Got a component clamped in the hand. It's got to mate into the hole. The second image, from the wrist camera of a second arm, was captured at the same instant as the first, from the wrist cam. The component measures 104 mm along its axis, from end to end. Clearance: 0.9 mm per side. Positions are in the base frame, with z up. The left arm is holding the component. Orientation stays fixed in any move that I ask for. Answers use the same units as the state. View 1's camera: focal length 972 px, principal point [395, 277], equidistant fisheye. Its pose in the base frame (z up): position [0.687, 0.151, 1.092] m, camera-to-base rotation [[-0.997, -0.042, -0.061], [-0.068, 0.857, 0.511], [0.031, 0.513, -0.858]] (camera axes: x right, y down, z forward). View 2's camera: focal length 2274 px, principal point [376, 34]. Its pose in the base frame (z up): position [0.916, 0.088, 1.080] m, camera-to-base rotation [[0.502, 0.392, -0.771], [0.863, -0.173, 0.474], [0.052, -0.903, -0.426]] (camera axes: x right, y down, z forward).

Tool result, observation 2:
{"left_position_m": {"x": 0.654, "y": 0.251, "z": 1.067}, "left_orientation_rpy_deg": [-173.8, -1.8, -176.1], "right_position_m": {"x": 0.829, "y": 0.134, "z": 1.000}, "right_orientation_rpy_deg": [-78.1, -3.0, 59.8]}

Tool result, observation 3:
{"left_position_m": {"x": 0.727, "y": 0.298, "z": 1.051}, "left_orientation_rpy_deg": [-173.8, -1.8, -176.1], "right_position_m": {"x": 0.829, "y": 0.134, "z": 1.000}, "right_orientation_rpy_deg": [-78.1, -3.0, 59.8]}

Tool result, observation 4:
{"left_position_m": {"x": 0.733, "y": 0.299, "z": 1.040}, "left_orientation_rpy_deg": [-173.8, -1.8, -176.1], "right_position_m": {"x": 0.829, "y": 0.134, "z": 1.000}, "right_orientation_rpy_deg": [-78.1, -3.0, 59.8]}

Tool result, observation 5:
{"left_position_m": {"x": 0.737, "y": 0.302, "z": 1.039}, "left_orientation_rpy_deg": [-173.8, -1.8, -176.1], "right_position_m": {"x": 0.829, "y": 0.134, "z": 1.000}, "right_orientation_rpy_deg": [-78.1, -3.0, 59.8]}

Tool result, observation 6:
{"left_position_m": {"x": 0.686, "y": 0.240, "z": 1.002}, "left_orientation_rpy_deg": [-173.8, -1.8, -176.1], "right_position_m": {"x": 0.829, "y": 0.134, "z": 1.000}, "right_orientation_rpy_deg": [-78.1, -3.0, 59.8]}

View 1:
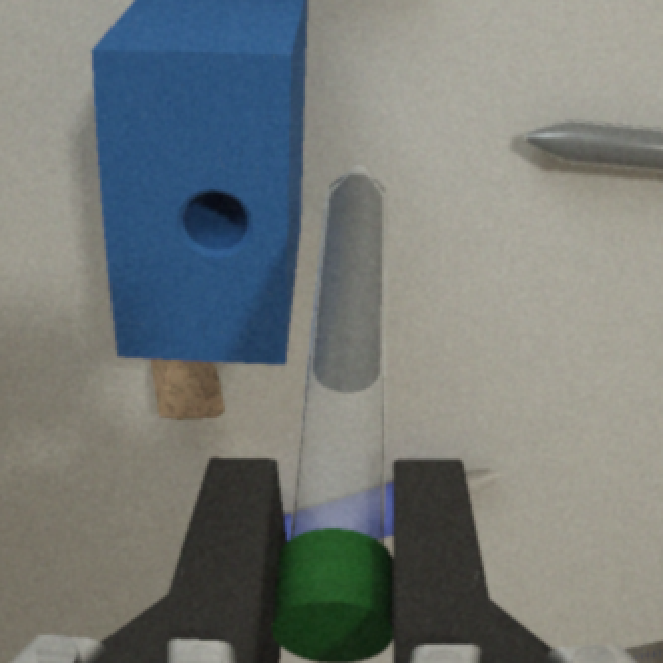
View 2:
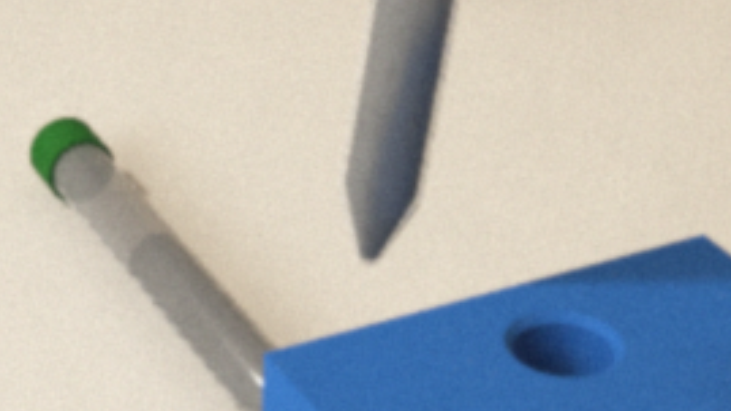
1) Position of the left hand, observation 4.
{"x": 0.733, "y": 0.299, "z": 1.040}
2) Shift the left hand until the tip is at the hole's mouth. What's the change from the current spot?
{"x": 0.029, "y": 0.013, "z": 0.000}
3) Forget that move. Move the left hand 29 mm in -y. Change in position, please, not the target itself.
{"x": 0.000, "y": -0.029, "z": 0.000}
